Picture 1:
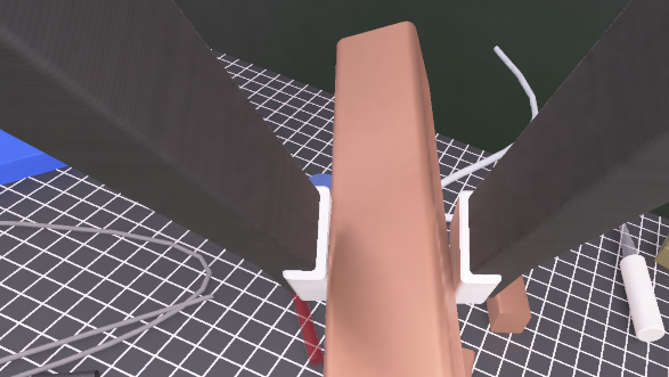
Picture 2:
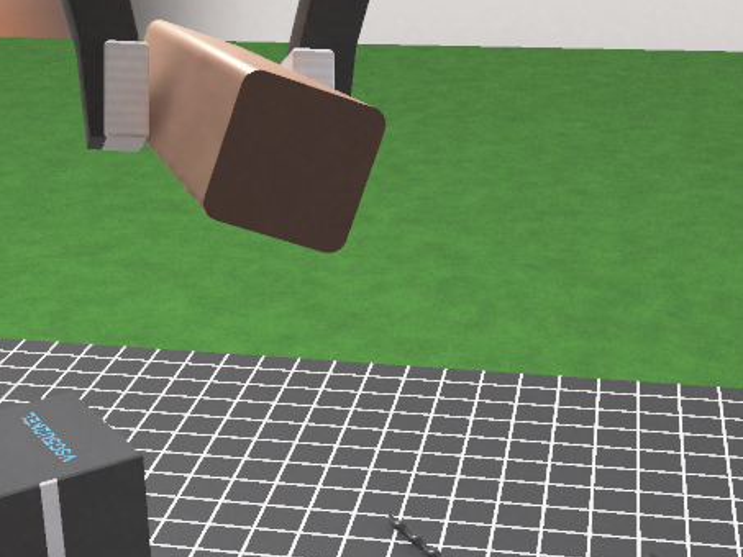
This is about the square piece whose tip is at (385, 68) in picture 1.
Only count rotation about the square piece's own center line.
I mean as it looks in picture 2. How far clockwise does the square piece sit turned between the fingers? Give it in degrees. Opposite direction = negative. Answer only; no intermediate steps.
16
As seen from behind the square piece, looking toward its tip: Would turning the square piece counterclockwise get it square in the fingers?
no
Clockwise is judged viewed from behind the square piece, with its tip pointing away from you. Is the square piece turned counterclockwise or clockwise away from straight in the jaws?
counterclockwise
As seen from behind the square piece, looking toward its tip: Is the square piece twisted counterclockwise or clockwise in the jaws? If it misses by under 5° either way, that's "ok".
counterclockwise
